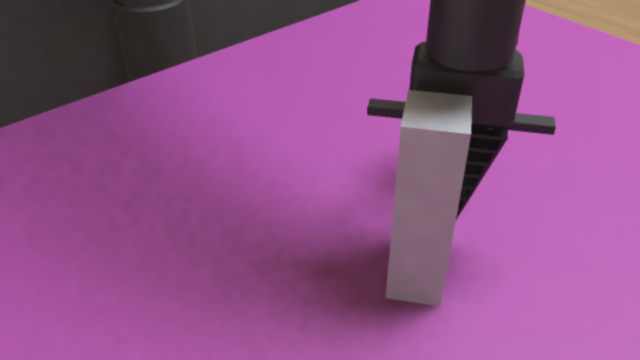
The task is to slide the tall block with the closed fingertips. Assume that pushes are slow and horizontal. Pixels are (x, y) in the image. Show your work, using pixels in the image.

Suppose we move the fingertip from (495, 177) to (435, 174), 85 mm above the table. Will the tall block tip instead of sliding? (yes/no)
Center of mass: (425, 205)
The push is 85 mm up, and the edge of the base is 18 mm past the center of mass.
Tipping takes table friction over about 0.2, and most tables have more.
Answer: yes
